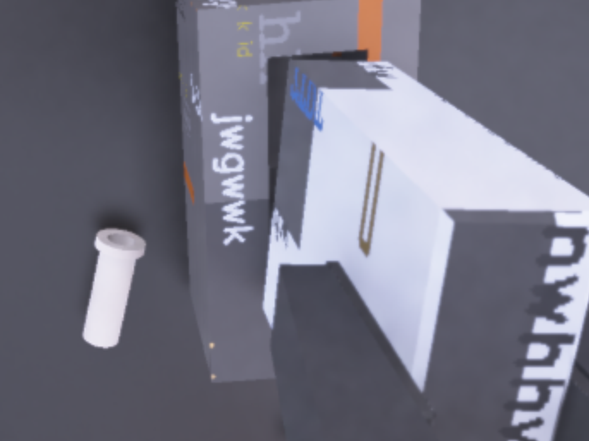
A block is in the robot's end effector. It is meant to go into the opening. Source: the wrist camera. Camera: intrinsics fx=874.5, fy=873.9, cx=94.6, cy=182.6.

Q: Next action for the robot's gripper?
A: Roll the block 6 degrees anticlockwise, as seen from its tail end. Then push it straight in.
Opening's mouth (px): [316, 183]
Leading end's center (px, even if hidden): [320, 189]
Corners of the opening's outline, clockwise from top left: [266, 57], [368, 49], [361, 296], [270, 303]
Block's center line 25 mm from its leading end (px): [364, 250]
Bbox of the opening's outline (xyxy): [266, 49, 368, 303]
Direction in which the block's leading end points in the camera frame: [-0.01, -0.35, 0.94]
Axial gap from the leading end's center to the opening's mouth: 2.6 mm
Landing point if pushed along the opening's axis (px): [316, 183]
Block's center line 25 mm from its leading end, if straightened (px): [364, 250]
